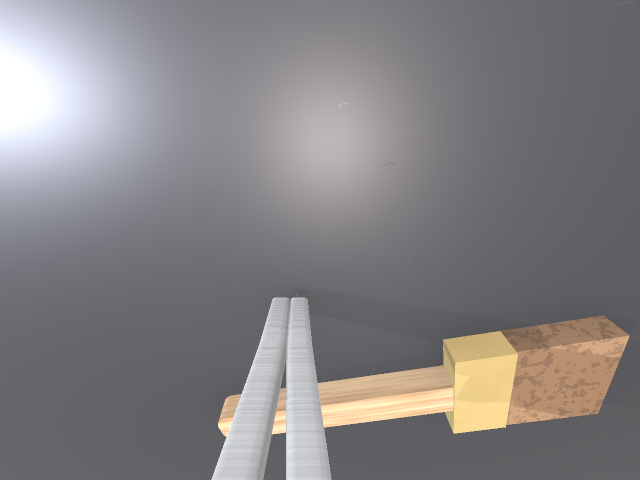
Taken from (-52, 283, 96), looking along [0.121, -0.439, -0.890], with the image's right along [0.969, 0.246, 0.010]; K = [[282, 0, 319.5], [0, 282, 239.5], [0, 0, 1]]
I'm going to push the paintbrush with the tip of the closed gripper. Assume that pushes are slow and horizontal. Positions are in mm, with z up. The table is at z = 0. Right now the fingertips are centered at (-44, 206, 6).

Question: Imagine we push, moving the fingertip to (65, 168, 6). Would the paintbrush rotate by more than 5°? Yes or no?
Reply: No

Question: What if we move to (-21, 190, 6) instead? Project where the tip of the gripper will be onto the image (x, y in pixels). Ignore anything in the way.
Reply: (333, 344)

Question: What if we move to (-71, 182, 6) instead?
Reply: (217, 336)

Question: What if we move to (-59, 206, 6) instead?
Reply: (253, 300)

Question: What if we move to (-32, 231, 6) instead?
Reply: (334, 262)
